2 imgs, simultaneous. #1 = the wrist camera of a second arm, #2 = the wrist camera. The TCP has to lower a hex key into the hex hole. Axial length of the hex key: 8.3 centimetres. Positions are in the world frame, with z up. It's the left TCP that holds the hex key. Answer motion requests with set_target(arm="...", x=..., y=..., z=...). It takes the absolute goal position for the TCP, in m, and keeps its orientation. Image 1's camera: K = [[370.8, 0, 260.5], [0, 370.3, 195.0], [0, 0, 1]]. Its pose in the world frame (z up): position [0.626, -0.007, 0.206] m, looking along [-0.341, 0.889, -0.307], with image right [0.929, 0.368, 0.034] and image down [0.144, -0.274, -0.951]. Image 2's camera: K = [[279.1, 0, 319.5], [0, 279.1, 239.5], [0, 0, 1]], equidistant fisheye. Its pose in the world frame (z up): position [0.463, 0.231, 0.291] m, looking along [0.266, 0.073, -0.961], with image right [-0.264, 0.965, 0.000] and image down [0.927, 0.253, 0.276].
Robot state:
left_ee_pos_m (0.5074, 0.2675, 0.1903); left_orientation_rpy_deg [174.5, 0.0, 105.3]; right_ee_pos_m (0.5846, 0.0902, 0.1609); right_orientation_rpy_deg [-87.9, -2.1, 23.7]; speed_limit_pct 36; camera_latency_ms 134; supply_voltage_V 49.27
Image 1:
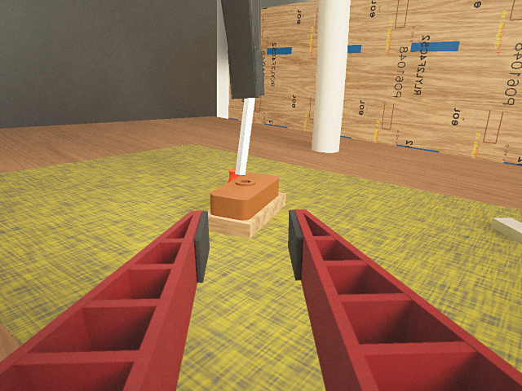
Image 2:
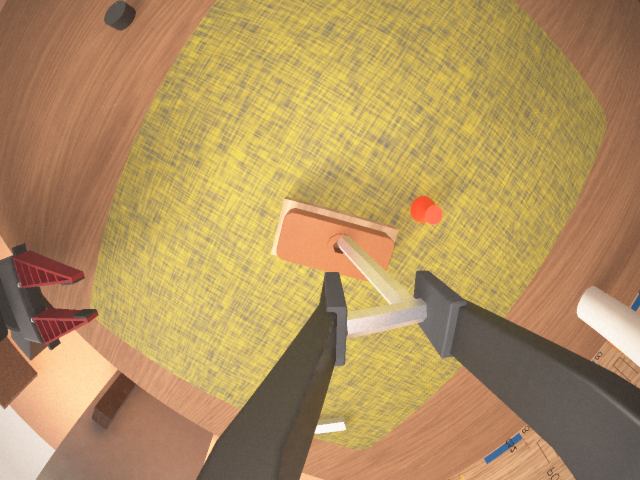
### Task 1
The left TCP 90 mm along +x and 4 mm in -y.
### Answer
set_target(arm="left", x=0.5974, y=0.2635, z=0.1903)
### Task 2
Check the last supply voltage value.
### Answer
49.27 V
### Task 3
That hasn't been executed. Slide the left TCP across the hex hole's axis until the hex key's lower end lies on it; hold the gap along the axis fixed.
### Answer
set_target(arm="left", x=0.5122, y=0.2671, z=0.1903)
